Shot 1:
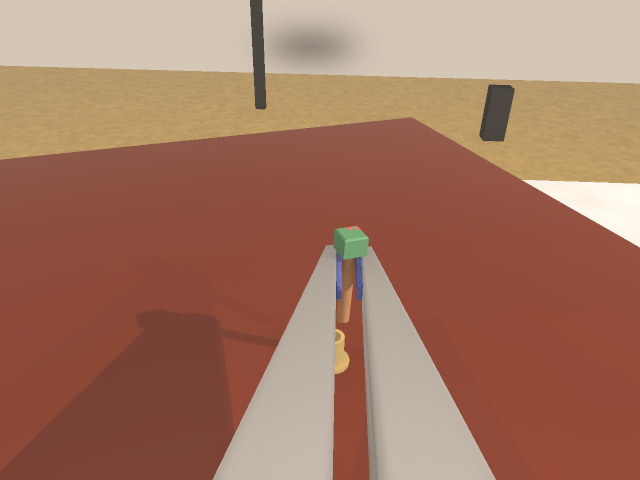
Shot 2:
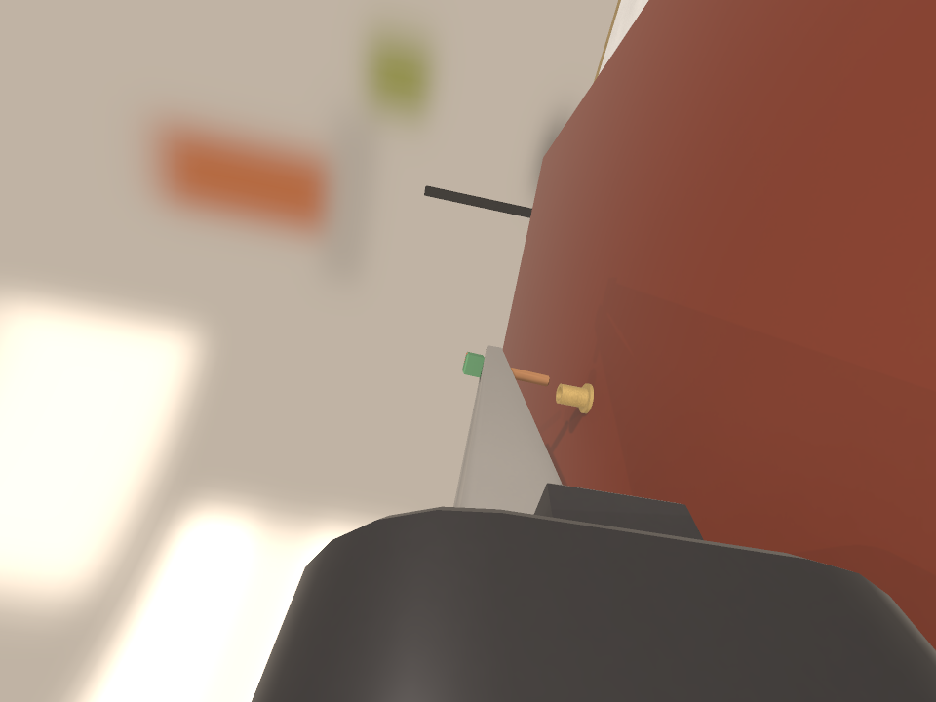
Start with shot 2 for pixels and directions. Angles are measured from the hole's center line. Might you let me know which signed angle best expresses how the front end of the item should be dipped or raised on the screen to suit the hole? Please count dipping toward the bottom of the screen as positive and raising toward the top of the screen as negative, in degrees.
-2°
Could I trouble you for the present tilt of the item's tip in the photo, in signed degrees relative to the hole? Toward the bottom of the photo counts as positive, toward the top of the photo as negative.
+2°
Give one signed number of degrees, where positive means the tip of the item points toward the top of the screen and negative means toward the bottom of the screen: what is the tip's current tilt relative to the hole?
-2
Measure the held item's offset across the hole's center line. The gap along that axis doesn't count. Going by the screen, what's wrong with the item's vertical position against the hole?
It's high
